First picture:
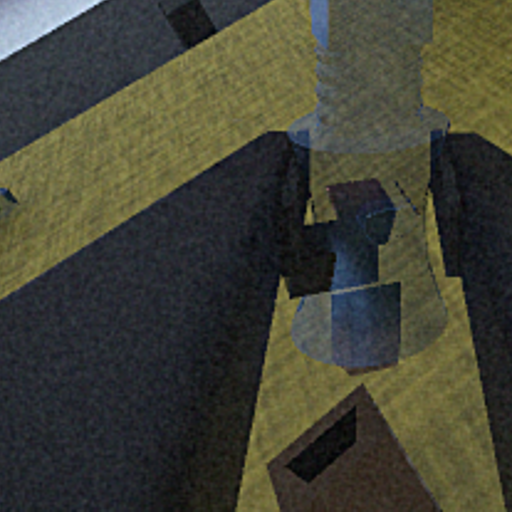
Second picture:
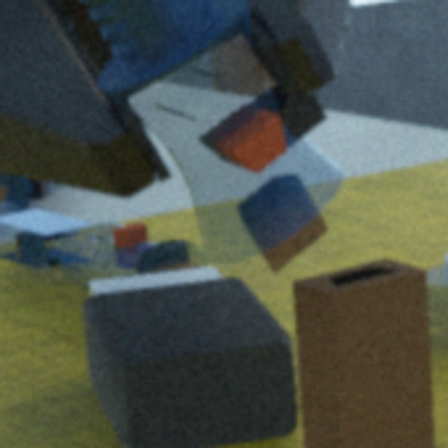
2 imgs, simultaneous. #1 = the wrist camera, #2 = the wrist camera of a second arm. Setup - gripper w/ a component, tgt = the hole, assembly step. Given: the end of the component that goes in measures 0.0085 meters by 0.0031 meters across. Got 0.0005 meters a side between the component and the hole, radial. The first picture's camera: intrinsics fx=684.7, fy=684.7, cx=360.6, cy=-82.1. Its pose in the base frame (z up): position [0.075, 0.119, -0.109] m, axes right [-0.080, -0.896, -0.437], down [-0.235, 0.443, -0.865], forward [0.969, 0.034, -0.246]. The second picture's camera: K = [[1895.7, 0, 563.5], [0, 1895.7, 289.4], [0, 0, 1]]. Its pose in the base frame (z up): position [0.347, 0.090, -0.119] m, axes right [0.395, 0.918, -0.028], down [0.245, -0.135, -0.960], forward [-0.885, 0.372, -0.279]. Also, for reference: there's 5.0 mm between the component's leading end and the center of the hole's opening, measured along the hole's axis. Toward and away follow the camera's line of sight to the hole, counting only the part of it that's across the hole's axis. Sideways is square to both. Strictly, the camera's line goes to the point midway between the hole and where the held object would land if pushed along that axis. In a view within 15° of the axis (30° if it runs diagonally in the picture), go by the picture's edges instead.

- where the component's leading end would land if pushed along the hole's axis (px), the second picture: [298, 291]
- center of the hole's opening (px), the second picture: [359, 275]

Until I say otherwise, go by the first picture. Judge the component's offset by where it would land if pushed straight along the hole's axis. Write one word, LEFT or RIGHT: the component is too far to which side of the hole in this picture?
RIGHT

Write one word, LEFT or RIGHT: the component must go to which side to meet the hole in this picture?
LEFT
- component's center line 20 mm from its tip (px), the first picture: [370, 201]
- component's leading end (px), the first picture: [370, 362]
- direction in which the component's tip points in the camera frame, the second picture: [0.38, 0.76, 0.53]
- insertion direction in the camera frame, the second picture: [0.03, 0.96, 0.28]
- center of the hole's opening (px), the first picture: [326, 448]
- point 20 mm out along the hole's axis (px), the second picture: [349, 109]
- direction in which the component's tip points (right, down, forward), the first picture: [0.00, 0.99, 0.11]
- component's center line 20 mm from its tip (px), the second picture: [212, 108]

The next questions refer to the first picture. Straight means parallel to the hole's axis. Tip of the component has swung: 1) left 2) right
1

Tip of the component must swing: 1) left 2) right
2
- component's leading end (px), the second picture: [295, 249]

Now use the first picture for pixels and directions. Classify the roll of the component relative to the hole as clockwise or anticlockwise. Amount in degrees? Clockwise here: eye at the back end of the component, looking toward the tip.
clockwise, 5.8°

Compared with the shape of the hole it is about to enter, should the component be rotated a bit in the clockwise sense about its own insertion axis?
No
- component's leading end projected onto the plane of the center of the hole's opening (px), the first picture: [388, 391]
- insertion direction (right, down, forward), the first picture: [0.44, 0.87, 0.25]
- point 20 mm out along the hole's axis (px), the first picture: [243, 323]

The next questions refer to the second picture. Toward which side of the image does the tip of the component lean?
Right
